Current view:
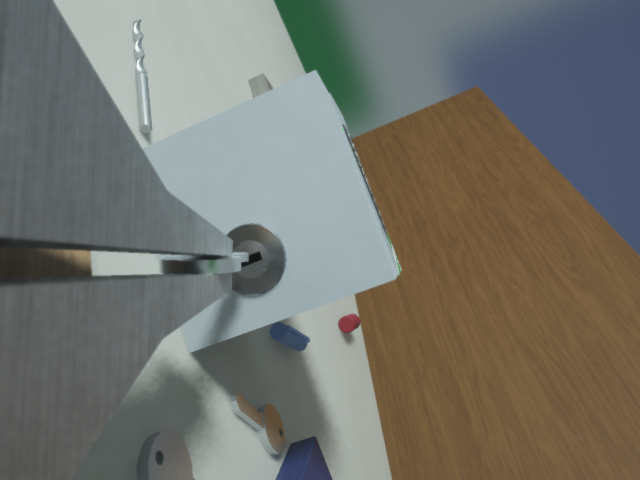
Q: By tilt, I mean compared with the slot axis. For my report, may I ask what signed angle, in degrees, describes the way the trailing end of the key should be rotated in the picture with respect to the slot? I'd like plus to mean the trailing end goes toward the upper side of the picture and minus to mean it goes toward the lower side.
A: +2°

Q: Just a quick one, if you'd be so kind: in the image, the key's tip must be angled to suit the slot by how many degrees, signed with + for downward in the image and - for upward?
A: +2°

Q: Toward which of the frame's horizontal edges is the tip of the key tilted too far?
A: Toward the top edge

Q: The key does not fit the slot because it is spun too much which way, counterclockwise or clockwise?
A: clockwise

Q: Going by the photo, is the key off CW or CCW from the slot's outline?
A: It's off 21° CW.

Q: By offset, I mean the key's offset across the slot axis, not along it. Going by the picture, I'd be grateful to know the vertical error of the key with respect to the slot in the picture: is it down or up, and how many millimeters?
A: Up, 1.3 mm

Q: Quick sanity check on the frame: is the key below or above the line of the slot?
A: Above
